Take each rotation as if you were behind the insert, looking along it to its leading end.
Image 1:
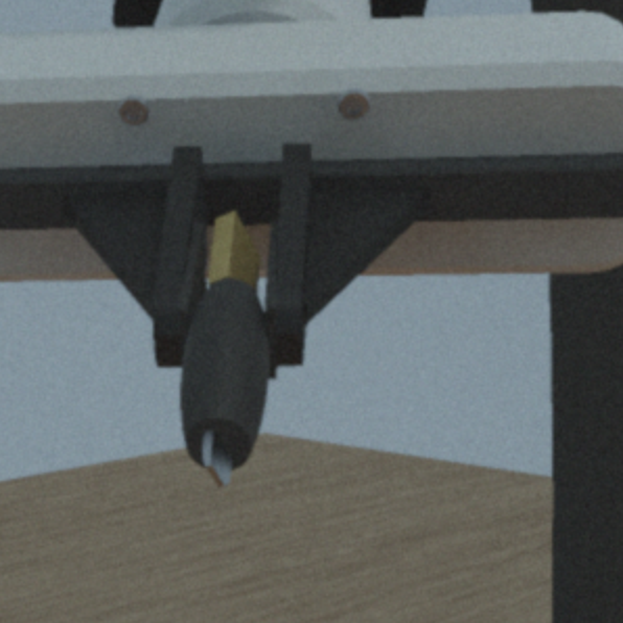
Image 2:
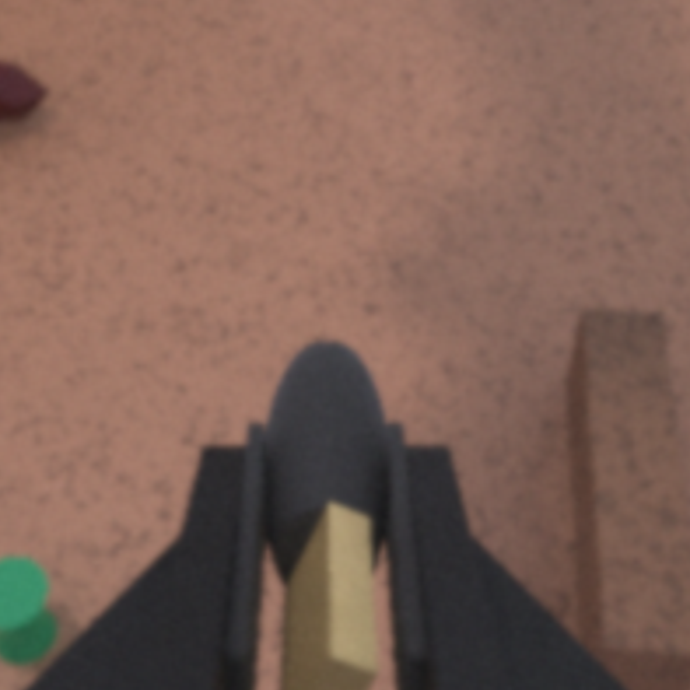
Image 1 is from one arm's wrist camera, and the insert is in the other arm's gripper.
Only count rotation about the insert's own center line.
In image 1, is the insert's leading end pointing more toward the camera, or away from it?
toward

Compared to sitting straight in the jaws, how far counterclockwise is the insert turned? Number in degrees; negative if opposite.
-24

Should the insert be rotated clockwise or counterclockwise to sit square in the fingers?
counterclockwise

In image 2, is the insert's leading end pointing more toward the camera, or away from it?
away
